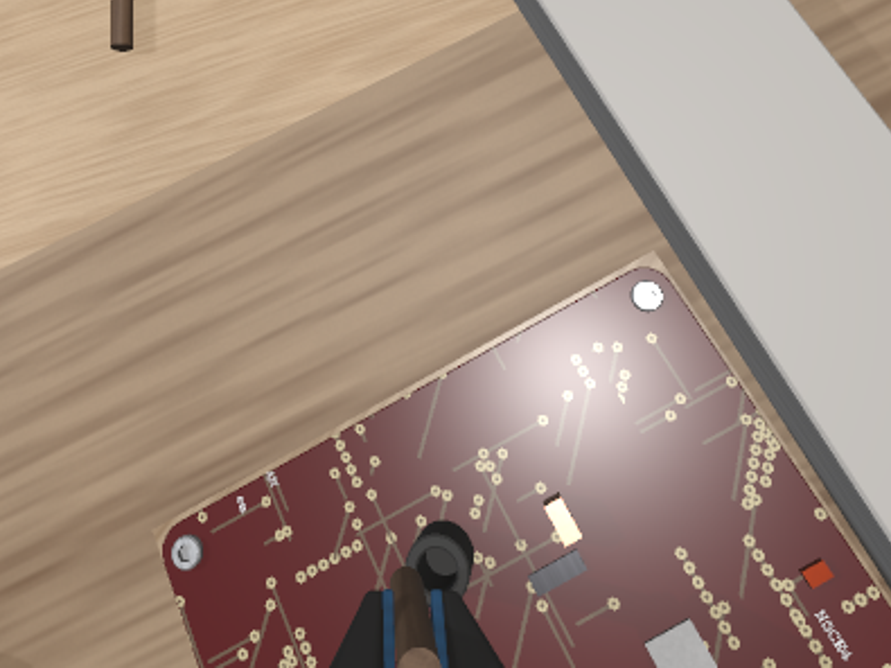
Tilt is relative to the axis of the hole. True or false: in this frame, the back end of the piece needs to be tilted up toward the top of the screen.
True
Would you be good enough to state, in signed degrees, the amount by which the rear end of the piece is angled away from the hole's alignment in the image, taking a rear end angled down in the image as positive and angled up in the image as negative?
+4°
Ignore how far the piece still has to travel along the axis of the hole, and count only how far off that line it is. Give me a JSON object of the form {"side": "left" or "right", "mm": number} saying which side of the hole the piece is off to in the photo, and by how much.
{"side": "left", "mm": 4}
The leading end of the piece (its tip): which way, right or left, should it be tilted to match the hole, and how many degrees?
Right, 11°
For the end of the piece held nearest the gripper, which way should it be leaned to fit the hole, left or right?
left
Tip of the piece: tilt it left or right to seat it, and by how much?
Right by 11°
